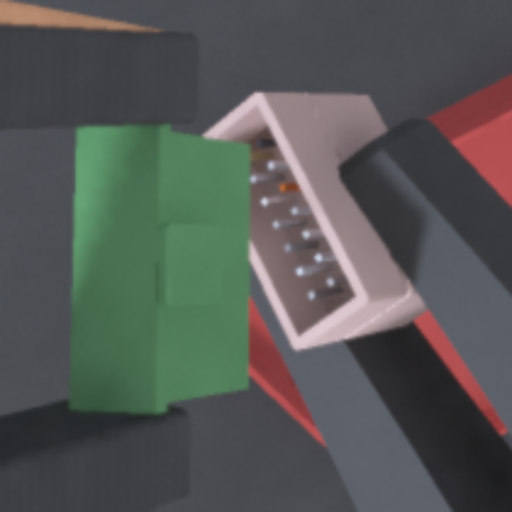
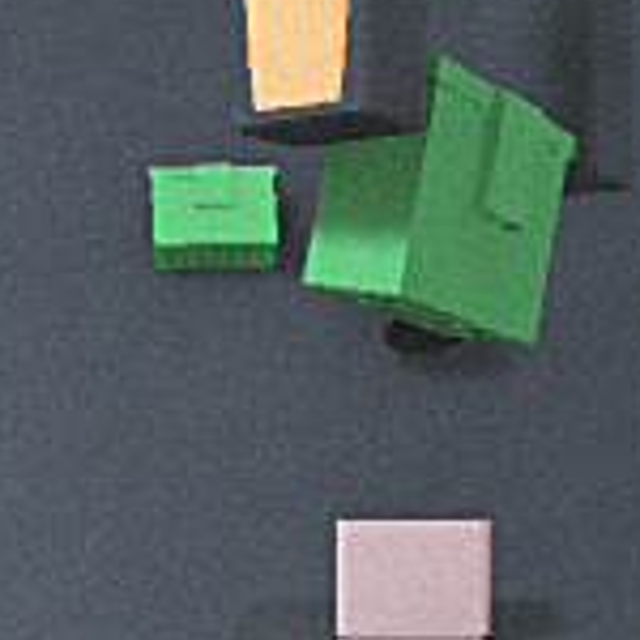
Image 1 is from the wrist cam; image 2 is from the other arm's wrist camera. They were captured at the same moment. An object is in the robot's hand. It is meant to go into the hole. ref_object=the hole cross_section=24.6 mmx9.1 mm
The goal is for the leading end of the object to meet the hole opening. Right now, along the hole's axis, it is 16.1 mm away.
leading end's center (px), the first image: (213, 264)
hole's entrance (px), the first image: (277, 218)
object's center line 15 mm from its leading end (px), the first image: (135, 264)
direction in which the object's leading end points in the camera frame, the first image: [0.43, 0.18, 0.88]
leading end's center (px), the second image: (424, 318)
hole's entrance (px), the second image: (410, 520)
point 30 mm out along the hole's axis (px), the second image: (410, 159)
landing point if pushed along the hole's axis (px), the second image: (424, 520)
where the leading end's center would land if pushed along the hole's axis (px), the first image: (303, 252)

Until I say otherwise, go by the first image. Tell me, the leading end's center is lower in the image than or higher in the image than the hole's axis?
lower

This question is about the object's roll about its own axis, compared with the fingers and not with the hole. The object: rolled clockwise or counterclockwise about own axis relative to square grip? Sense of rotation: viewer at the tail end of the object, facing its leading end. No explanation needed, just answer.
counterclockwise

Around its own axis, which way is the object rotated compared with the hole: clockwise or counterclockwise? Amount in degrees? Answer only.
clockwise, 30°

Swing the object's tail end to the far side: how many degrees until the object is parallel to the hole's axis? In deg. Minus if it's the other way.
10

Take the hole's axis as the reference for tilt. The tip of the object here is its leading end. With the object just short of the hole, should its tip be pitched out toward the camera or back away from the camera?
Out toward the camera

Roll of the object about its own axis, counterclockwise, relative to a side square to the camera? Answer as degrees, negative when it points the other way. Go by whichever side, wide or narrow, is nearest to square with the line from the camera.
0

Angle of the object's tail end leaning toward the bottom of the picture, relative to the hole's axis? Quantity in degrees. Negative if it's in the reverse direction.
-4

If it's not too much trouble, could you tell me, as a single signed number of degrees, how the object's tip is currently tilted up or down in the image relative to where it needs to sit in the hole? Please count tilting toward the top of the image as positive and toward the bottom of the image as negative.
-4°

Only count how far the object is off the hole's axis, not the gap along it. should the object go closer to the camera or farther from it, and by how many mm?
farther from the camera, 3.0 mm

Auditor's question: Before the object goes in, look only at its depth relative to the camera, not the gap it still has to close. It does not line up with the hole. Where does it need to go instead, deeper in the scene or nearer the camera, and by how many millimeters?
Deeper in the scene, 3.0 mm
